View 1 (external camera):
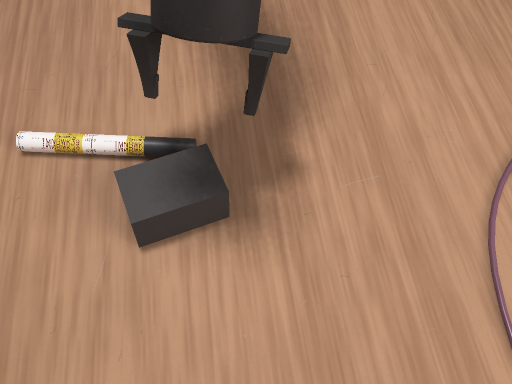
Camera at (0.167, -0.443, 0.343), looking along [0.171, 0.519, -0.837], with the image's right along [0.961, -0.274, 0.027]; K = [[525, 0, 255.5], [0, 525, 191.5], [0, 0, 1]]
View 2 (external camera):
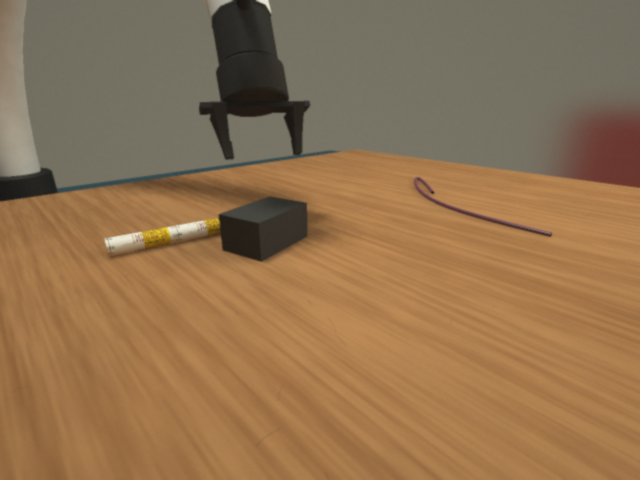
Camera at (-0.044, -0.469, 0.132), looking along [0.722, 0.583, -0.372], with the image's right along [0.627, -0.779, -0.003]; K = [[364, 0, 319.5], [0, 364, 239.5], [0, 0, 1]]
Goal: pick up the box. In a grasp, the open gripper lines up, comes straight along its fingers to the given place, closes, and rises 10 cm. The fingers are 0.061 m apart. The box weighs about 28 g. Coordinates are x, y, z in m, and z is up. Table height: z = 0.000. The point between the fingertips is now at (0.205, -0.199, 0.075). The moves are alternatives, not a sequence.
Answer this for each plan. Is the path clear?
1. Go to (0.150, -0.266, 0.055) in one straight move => Yes.
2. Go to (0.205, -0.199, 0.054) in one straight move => Yes.
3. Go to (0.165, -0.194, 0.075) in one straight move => Yes.
